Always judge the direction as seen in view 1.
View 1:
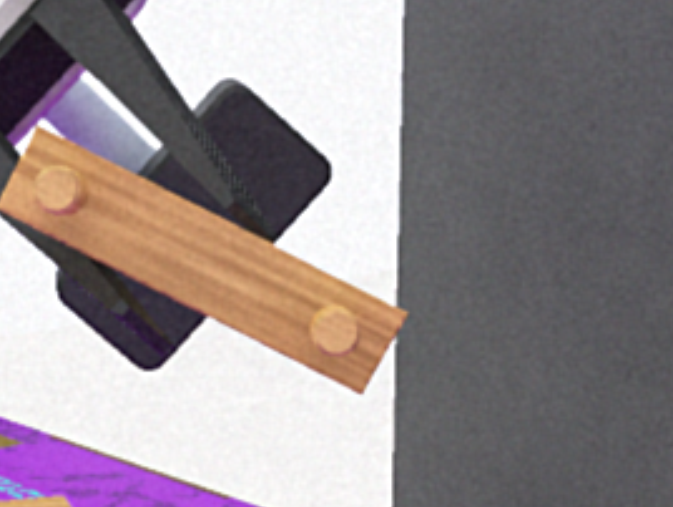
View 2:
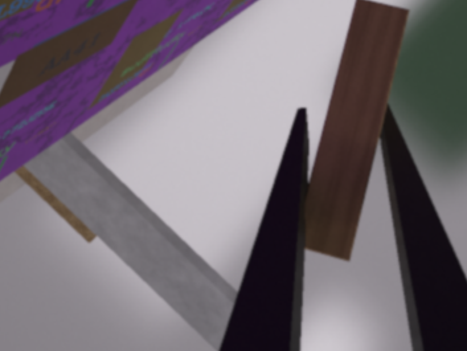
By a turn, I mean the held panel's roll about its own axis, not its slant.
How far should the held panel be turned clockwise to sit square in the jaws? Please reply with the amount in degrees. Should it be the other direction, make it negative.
+17

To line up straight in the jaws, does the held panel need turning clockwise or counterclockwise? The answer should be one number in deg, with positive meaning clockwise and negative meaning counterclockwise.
+17
